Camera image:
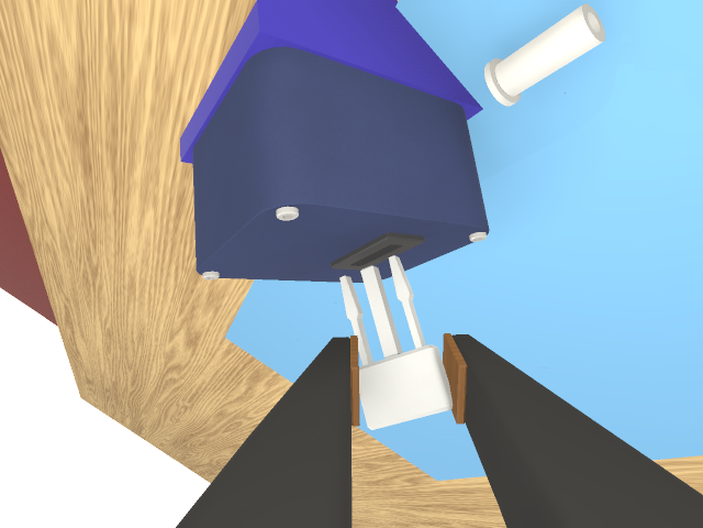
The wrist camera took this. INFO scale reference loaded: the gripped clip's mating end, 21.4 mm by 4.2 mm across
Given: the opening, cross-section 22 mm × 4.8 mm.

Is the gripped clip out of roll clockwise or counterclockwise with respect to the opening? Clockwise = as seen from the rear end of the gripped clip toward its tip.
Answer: Clockwise
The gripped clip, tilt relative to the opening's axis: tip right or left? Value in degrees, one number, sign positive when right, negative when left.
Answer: -8
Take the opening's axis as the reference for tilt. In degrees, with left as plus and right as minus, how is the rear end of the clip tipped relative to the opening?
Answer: -8°
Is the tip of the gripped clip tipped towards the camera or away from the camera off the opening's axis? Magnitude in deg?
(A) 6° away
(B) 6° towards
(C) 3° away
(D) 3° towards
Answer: C
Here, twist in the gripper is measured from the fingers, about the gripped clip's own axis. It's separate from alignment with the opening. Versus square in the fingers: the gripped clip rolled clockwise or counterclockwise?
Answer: Counterclockwise
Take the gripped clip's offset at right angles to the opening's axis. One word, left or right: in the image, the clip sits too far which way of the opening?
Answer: left
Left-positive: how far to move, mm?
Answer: -2.4 mm
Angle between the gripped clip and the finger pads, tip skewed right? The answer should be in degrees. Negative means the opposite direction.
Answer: -13
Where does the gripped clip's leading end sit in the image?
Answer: (369, 268)
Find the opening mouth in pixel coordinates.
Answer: (375, 256)
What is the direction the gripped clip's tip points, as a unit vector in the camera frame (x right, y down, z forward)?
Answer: [-0.25, -0.92, 0.32]
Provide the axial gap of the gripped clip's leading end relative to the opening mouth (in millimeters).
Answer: 3.6
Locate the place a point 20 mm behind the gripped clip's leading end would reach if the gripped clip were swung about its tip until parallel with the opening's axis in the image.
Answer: (377, 333)
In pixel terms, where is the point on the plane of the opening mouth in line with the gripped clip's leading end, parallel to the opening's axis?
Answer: (367, 256)
